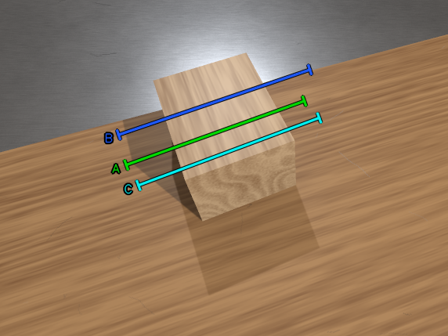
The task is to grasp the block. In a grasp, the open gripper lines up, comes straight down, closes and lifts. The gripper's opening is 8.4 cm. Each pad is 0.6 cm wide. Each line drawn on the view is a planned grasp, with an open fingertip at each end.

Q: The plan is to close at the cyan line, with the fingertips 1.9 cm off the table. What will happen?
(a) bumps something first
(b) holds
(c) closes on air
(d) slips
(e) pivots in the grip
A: b
